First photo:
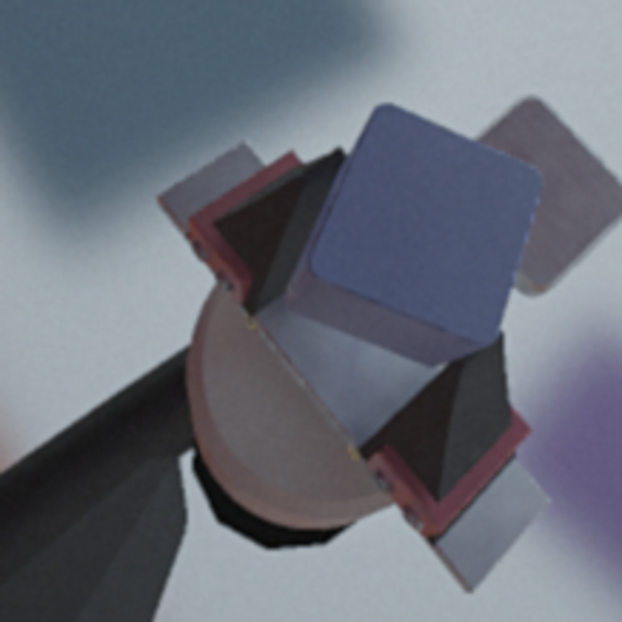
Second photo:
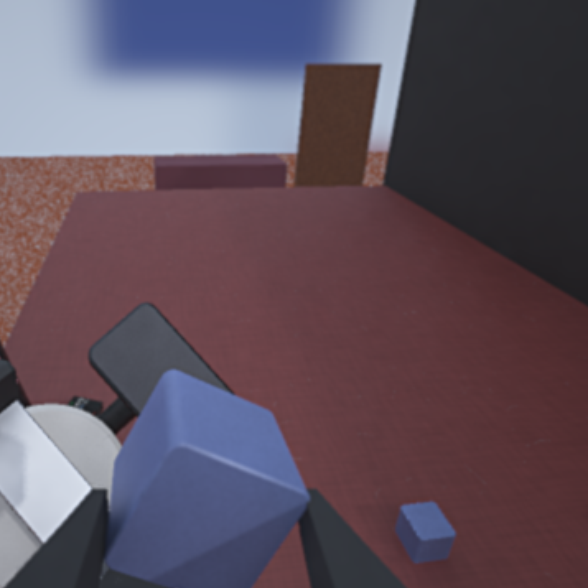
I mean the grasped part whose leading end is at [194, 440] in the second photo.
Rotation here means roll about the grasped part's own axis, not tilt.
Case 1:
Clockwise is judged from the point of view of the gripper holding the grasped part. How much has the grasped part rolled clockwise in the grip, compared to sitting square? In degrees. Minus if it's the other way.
29
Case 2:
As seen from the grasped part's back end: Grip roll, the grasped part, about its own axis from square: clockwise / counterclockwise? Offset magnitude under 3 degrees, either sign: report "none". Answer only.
clockwise
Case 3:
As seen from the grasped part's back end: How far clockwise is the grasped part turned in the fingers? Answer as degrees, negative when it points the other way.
29
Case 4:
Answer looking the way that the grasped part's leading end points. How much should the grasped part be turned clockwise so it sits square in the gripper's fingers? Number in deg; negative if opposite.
-29
